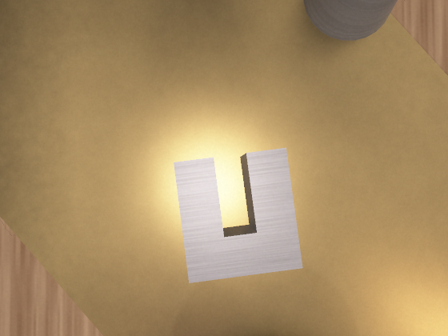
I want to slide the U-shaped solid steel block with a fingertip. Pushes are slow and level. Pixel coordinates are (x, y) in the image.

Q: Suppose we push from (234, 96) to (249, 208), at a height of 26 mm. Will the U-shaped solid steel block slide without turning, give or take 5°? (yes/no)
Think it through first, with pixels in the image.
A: In the image, it goes mostly down.
The center of mass is at (235, 216).
The push's line passes right of the center of mass.
Pushing down, right of the center of mass, turns it clockwise.
Answer: no
